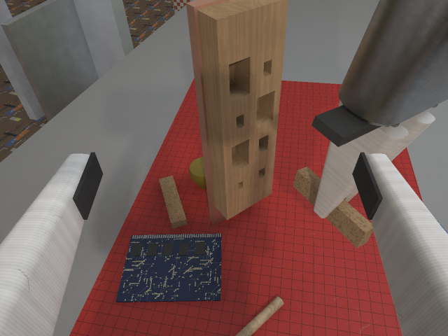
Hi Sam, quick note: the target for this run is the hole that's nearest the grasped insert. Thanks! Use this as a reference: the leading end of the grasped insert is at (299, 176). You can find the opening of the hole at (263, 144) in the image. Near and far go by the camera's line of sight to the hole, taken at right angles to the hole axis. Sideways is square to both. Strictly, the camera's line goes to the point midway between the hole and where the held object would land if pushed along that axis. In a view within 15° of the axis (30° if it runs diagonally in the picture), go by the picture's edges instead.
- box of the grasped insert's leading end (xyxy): [292, 166, 307, 185]
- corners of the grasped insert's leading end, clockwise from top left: (297, 170), (307, 166), (302, 181), (292, 185)
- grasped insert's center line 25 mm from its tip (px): (324, 199)
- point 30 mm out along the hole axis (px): (290, 166)
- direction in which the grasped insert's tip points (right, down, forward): [-0.52, -0.58, 0.63]
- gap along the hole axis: 39.7 mm
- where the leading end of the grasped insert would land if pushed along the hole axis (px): (263, 146)
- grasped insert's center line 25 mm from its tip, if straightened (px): (326, 198)
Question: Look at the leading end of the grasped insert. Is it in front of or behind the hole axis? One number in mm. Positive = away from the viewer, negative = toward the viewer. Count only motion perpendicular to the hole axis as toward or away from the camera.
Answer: 1.8
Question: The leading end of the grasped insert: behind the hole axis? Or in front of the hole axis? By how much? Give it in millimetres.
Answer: behind, 1.8 mm
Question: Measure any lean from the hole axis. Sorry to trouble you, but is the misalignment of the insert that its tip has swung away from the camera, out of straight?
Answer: Yes
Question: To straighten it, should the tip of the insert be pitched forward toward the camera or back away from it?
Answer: The tip should be pitched forward toward the camera.
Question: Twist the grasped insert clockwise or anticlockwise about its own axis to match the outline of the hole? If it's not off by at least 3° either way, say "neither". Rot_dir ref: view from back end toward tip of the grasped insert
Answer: anticlockwise
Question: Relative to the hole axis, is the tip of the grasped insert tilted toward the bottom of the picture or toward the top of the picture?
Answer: up
